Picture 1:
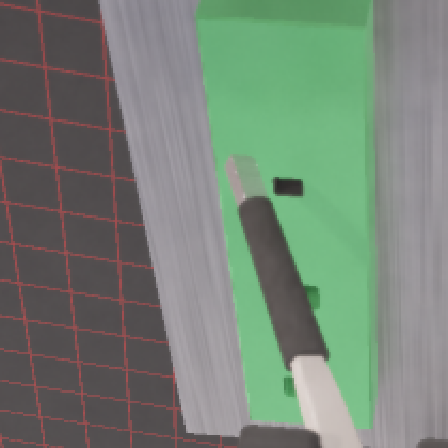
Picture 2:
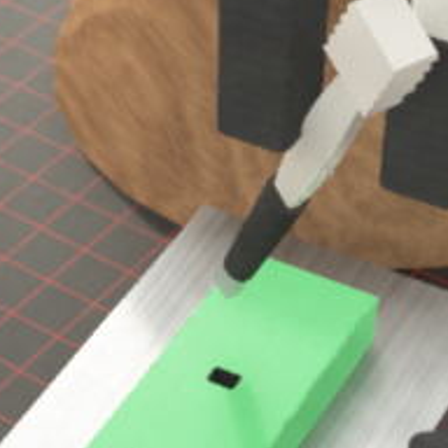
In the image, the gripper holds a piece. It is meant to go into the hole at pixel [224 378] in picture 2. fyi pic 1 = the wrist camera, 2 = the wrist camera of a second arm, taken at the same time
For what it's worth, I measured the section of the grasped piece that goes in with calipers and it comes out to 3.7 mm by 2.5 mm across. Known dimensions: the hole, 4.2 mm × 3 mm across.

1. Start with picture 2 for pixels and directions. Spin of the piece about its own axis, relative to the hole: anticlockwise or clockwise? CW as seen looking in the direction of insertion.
clockwise
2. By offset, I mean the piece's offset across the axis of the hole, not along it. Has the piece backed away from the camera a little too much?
Yes
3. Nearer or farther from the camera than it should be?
farther
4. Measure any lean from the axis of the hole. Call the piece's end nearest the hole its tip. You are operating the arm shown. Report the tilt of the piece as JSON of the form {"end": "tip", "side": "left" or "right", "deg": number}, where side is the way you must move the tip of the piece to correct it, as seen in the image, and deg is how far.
{"end": "tip", "side": "right", "deg": 13}
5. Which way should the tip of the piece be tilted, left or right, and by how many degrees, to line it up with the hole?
Right, 13 degrees
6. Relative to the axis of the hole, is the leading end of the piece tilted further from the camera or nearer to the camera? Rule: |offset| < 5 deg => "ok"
further
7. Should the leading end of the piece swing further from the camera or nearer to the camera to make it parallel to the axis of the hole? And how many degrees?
nearer, 26 deg
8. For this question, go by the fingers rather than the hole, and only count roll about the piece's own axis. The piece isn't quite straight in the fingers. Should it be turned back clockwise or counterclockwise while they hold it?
It should be turned back counterclockwise, 32 degrees.
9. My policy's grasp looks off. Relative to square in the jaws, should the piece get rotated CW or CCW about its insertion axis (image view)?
CCW
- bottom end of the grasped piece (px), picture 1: (238, 159)
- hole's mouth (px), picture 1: (288, 187)
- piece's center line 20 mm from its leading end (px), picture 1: (280, 282)
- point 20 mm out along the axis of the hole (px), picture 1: (265, 280)
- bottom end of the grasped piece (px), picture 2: (226, 286)
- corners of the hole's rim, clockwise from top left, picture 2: (215, 366), (242, 376), (232, 390), (205, 379)
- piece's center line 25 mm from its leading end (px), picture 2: (272, 215)
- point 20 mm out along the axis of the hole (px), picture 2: (226, 270)
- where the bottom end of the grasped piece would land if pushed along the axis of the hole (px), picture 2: (225, 324)
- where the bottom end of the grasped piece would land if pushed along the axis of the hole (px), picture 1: (247, 127)
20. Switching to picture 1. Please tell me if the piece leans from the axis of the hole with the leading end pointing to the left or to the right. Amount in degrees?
left, 27 deg
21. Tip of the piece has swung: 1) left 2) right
1
